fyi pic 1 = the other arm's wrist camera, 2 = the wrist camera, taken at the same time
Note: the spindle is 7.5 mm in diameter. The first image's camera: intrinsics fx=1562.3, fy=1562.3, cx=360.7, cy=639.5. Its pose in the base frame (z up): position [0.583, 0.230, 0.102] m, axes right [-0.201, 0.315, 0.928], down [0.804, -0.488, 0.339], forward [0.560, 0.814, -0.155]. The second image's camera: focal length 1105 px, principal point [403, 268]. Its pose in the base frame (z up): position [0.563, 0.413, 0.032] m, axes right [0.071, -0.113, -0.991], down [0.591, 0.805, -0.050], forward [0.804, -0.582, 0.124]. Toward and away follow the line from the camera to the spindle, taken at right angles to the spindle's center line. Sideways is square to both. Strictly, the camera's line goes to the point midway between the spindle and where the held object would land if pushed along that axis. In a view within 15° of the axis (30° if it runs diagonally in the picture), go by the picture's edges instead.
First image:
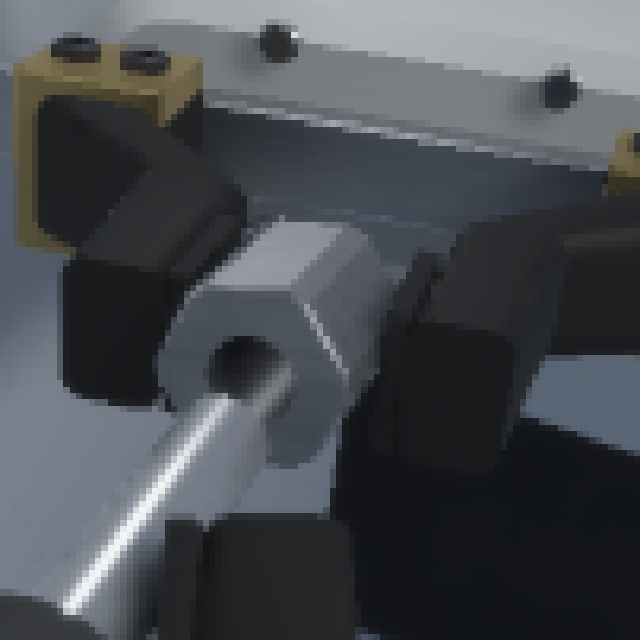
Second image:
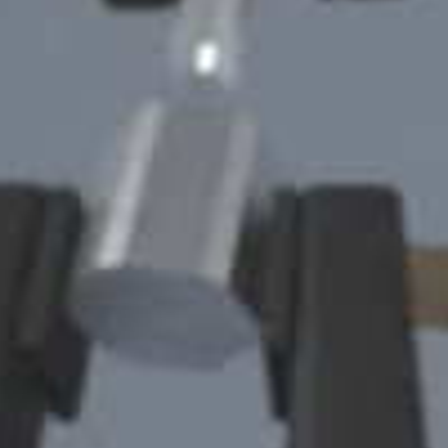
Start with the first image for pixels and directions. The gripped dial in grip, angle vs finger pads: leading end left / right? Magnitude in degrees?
4 degrees left
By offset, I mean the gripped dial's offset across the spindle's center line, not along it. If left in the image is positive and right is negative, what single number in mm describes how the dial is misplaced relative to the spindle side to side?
+1.1 mm
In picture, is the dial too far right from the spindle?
No
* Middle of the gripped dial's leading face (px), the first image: [250, 380]
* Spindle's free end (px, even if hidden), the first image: [228, 432]
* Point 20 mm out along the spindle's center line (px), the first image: [296, 341]
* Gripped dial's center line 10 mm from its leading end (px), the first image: [287, 338]
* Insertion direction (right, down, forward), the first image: [-0.23, 0.52, -0.82]
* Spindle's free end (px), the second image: [201, 84]
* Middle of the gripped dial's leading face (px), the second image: [200, 160]
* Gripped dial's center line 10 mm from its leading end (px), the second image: [181, 242]
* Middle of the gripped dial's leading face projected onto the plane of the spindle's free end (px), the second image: [214, 85]
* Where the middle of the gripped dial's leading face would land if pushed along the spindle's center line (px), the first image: [212, 430]
